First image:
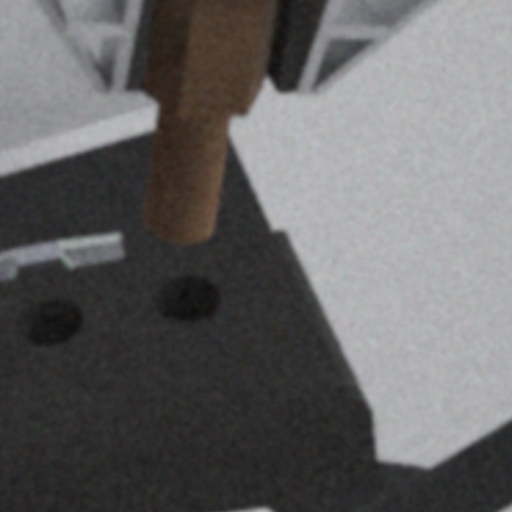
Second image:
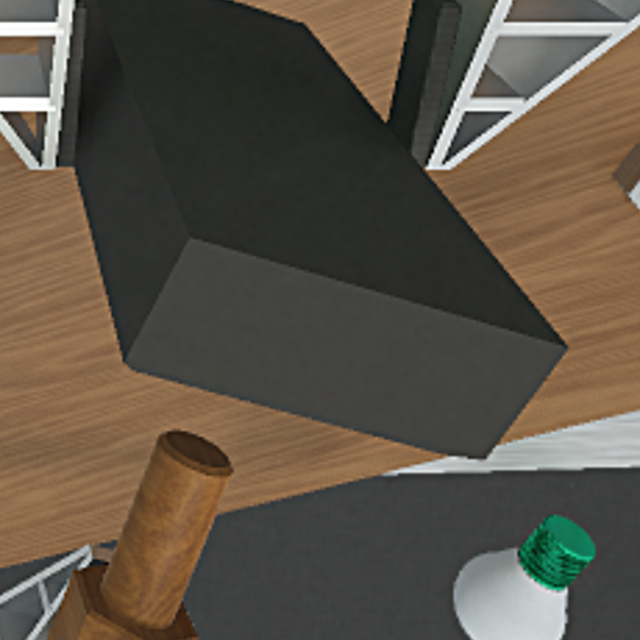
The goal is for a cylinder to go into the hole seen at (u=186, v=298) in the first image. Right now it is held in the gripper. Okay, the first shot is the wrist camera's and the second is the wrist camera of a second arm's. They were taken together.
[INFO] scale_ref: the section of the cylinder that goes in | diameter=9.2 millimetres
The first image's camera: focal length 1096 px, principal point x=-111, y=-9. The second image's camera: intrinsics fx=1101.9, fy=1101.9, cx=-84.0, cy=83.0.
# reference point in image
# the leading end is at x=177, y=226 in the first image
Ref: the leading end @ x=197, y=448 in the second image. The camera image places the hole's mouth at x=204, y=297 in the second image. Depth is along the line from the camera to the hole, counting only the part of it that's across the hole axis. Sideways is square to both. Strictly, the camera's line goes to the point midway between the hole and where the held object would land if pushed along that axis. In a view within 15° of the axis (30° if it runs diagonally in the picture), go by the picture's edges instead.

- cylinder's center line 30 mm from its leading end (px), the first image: x=206, y=26
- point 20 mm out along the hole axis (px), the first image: x=166, y=189
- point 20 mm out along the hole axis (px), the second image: x=130, y=430
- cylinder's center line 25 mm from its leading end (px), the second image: x=125, y=629
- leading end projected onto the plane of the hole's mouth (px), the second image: x=275, y=316
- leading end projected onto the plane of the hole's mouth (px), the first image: x=197, y=340

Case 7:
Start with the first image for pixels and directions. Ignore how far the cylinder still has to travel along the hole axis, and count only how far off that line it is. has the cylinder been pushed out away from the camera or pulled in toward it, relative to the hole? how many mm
pulled in toward the camera, 9 mm

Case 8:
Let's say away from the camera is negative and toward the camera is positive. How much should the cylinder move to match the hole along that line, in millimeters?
-9 mm

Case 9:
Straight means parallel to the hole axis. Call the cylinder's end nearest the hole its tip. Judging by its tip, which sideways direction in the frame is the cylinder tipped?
Left

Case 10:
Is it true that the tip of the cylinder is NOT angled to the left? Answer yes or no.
no

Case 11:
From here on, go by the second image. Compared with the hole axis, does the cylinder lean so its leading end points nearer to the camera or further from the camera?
further

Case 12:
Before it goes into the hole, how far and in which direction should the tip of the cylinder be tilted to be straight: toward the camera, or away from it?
13° toward the camera

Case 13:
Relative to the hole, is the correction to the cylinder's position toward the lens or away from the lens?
Toward the lens
